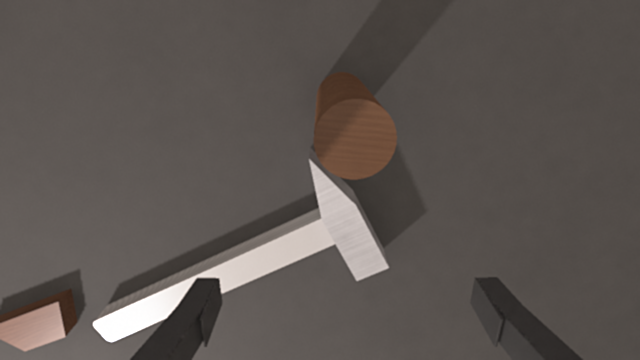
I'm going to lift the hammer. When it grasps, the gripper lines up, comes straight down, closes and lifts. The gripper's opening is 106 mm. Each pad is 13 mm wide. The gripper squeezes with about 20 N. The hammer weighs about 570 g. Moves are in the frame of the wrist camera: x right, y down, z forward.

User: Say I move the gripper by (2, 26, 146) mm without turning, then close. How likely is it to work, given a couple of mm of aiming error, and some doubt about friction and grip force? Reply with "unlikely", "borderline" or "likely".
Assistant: unlikely

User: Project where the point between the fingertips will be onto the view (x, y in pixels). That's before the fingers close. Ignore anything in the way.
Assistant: (336, 268)
